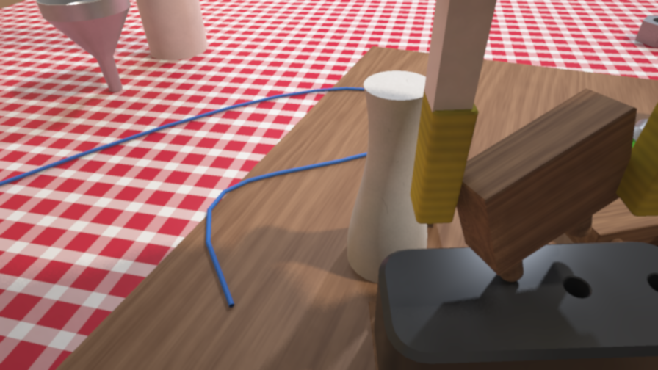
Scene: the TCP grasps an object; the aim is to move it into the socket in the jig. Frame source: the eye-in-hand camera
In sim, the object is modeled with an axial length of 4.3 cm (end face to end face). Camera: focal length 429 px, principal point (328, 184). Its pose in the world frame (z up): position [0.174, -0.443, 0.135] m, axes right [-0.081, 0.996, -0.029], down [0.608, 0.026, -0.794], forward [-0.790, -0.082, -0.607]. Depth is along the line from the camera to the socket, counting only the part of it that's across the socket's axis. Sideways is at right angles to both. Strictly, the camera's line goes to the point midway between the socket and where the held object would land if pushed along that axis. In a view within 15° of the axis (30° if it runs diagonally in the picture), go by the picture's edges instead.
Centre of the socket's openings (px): (619, 285)
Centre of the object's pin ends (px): (545, 250)
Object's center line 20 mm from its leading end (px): (542, 206)
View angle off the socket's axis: 46°
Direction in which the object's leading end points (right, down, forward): [0.35, 0.69, 0.63]
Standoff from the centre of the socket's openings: 4.7 mm
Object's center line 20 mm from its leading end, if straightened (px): (568, 202)
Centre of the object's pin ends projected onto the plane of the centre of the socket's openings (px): (540, 260)
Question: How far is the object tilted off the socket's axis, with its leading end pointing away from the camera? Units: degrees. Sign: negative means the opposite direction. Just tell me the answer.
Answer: 13
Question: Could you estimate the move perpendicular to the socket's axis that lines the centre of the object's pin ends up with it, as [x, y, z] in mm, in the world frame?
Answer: [7.7, 19.9, -0.8]
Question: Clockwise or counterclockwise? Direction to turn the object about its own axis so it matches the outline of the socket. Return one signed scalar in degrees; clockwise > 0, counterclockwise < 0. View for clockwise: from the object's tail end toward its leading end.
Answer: 23
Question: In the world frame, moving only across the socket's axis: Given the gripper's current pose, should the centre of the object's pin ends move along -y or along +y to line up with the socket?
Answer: +y
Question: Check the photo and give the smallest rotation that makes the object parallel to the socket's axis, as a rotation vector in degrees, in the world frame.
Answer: [-19, -2, 1]
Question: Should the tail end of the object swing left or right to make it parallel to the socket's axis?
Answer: Right
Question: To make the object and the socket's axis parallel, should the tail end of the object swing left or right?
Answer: Right
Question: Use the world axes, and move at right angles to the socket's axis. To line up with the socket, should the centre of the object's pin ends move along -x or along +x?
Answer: +x
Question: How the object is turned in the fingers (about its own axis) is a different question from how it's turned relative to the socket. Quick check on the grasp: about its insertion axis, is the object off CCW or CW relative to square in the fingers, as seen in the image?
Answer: CCW
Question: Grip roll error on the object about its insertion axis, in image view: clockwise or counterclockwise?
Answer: counterclockwise
